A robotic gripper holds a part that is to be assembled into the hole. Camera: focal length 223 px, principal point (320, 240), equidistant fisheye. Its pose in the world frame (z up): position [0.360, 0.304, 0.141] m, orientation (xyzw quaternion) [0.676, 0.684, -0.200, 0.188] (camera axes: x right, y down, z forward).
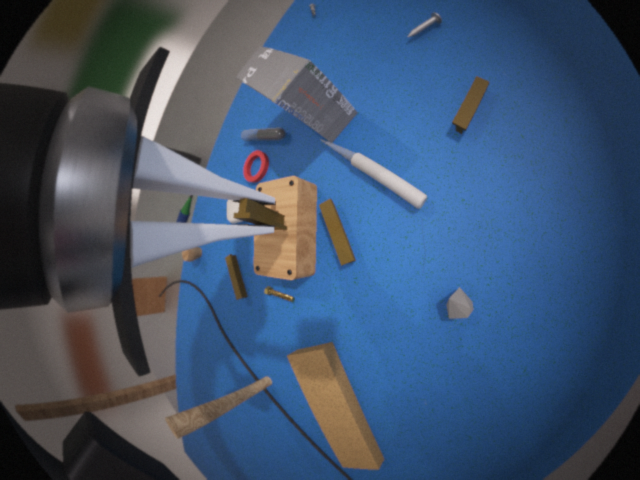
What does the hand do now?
Swing the part's tail end 7° down in the image and 16° away from the camera, pivoting on its tip. Move the part 10 mm up in the image and 17 mm away from the camera. Then guide it straight in.

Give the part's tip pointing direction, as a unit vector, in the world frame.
[0.07, -0.29, -0.96]

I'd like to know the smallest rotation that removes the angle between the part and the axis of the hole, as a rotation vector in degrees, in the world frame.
[17, 4, 0]

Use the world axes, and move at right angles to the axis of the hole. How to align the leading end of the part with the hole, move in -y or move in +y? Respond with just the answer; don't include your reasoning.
-y

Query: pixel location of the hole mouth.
(273, 208)

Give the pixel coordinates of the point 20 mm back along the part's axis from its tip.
(267, 217)

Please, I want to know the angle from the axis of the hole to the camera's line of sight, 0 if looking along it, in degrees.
45

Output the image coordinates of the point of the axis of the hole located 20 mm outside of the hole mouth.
(254, 204)

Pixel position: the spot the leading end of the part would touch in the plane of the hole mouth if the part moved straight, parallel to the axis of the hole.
(287, 223)
